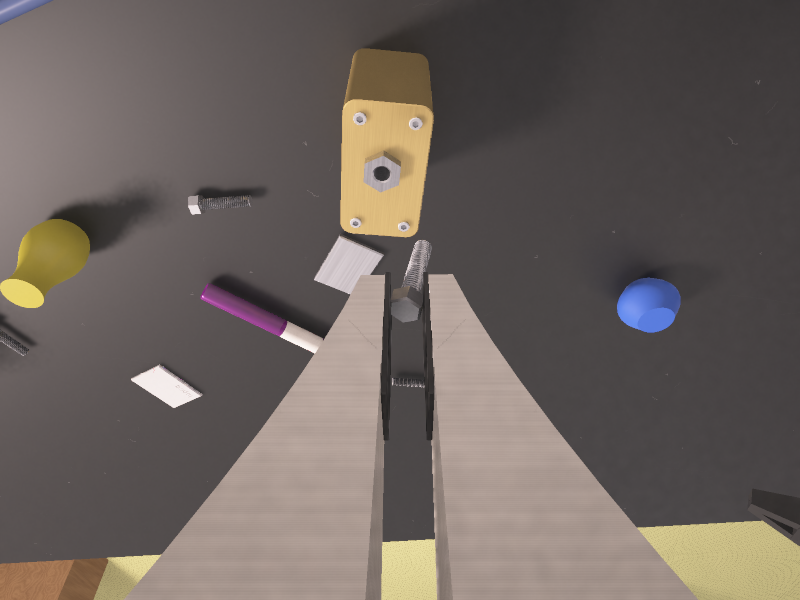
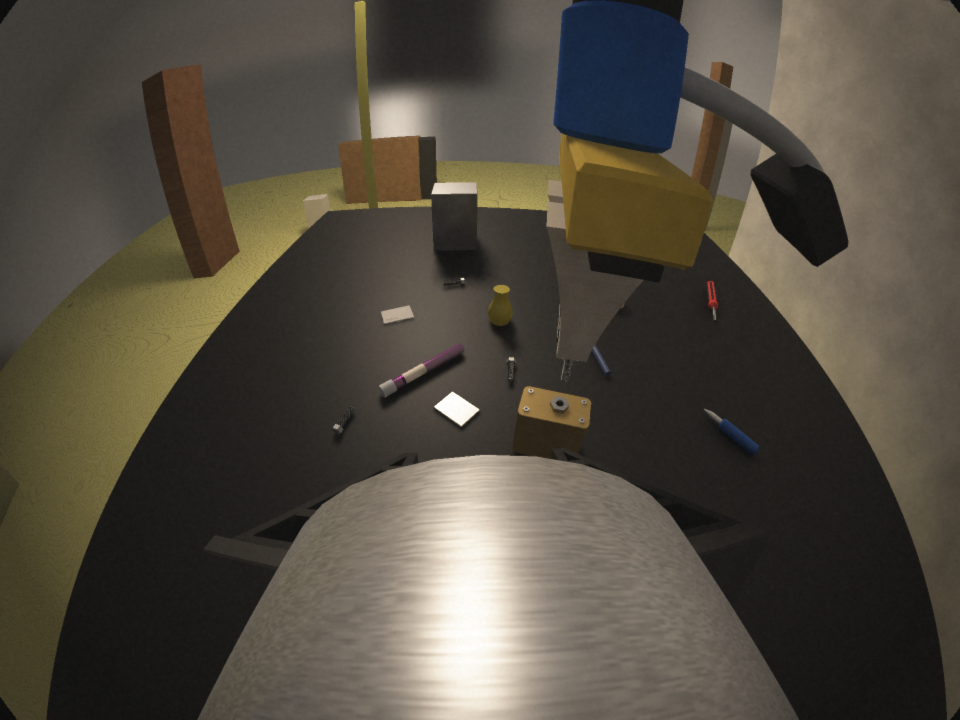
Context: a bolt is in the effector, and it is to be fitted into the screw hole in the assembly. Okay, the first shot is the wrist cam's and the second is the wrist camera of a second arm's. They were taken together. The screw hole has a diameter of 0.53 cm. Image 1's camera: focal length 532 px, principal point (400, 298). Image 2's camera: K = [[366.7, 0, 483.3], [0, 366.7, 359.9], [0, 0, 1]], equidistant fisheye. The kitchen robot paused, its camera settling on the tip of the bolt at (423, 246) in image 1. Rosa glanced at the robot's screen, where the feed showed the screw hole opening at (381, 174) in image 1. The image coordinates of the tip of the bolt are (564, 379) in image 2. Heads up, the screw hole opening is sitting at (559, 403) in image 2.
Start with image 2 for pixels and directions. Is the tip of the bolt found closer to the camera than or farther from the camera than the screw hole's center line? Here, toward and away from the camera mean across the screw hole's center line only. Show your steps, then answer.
Image 2: leading end at (564, 379), screw hole at (559, 403)
Image 1: leading end at (423, 246), screw hole at (381, 174)
Let g be the gap along the axis, d the offset away from image 2's camera, and s the offset to the right in image 2
s ≈ -0.7 mm
In image 2 it looks 14.0 mm out along the axis: 0.68 g + 0.74 d = 14.0
In image 1 it looks 12.7 mm across the axis (right is positive): -1.0 d + 0.08 s = 12.7
Solving: g = 34.5 mm, d = -12.8 mm
Answer: Closer
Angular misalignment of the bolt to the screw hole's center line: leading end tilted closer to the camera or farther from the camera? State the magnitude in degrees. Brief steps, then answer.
Leading end at (564, 379)
10 mm back along its center line: (567, 365)
If it were straight, that would be at (567, 367)
The difference has a component of 2.3 px farther from the camera
At about 1.16 px/mm, that's 2.3 / 1.16 = 2.0 mm
Its back end leans asin(2.0 / 10) = 12° that way, so its leading end points closer to the camera
Answer: Closer, 12°
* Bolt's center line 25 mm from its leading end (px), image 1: (405, 307)
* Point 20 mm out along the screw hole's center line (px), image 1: (380, 209)
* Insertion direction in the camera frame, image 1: [0.00, -0.68, 0.73]
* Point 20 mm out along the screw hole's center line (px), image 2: (565, 382)
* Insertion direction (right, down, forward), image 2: [-0.02, 0.74, 0.68]
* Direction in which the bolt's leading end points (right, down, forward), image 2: [-0.06, 0.85, 0.52]
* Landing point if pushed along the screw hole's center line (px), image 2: (555, 416)
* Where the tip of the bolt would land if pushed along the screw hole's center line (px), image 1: (420, 181)
